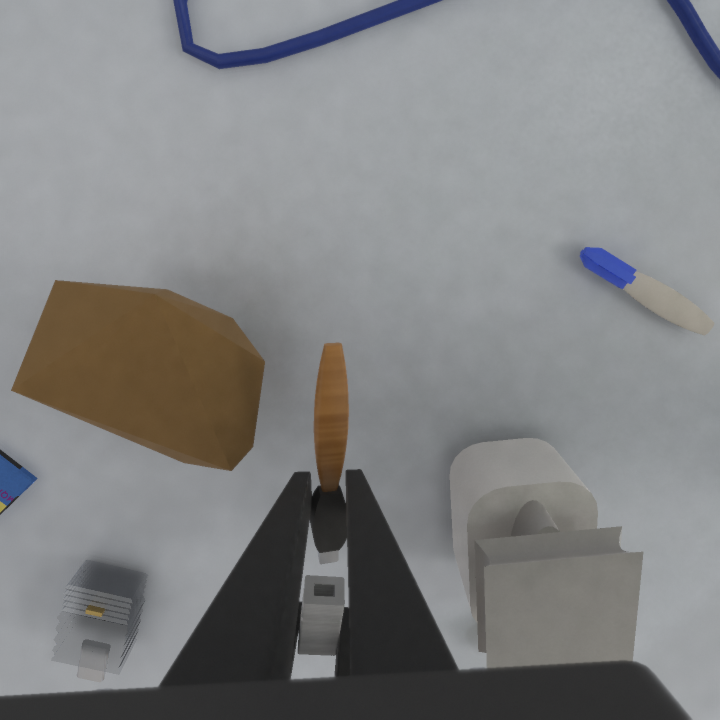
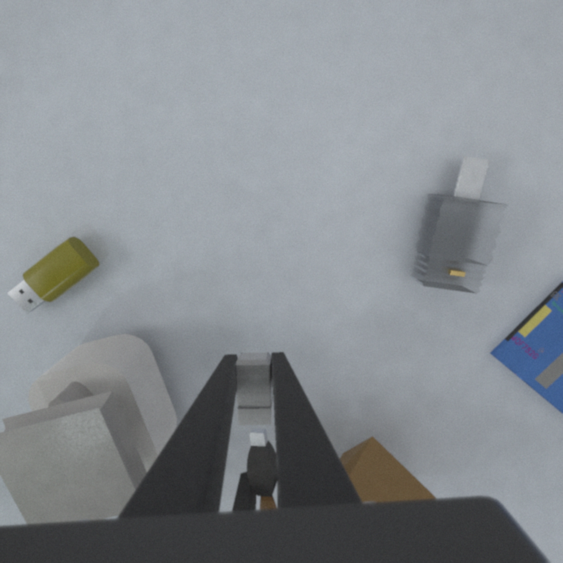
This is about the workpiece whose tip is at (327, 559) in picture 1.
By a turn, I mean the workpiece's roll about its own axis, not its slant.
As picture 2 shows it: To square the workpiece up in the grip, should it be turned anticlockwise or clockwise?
Anticlockwise
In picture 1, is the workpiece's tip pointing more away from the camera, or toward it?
Away
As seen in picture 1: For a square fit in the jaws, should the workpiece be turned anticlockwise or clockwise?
Clockwise
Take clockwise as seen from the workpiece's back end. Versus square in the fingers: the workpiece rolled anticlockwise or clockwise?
Anticlockwise
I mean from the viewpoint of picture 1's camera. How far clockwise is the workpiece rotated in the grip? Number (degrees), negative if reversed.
-11
